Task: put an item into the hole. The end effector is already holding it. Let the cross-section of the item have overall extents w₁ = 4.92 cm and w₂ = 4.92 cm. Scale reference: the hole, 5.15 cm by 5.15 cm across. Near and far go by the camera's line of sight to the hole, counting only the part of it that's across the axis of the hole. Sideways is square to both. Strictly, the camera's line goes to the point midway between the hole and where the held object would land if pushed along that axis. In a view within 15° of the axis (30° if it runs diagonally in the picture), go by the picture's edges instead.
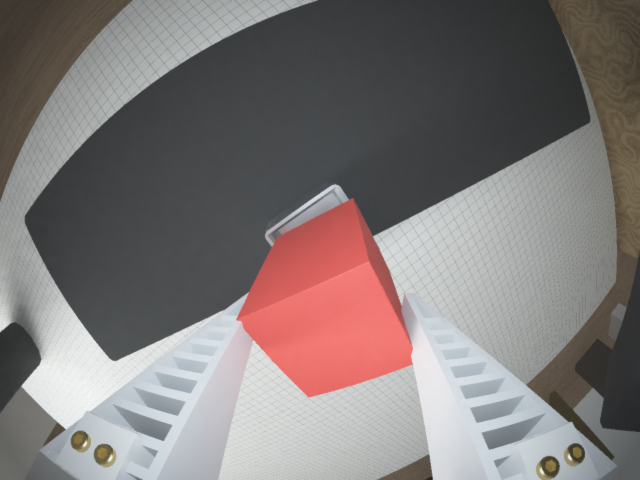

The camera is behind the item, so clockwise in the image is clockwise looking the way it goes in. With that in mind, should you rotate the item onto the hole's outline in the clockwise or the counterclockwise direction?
Rotate it in the counterclockwise direction.
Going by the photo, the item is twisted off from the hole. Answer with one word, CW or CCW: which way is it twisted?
CW
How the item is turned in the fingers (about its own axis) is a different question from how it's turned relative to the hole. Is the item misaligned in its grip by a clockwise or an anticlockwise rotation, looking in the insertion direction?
Anticlockwise
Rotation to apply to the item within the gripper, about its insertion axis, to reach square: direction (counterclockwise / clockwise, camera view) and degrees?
clockwise, 28.1°
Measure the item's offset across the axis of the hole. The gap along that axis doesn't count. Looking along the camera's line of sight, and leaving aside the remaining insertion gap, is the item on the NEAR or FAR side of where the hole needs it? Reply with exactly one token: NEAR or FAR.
NEAR
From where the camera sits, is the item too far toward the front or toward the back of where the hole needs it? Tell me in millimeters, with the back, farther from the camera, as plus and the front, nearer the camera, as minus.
-1 mm
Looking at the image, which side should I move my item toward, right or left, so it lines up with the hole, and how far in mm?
Left, 3 mm
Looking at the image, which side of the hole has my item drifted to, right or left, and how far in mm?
Right, 3 mm
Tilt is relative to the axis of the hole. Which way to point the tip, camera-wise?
Away from the camera.
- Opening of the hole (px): (324, 243)
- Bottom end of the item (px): (334, 253)
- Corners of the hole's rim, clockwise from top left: (271, 235), (335, 191), (374, 251), (315, 291)
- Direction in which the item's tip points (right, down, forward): [0.04, -0.41, 0.91]
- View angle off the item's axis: 25.3°
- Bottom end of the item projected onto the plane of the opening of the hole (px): (328, 240)
